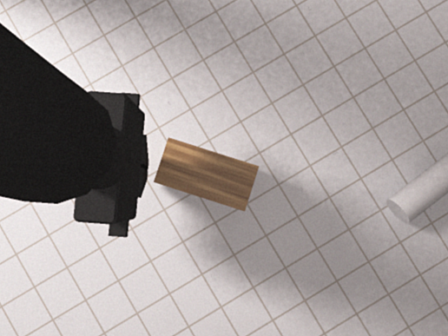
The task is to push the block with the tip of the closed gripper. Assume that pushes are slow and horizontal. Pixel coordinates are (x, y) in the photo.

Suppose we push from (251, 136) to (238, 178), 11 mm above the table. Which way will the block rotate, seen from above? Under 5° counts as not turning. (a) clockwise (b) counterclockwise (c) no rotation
a
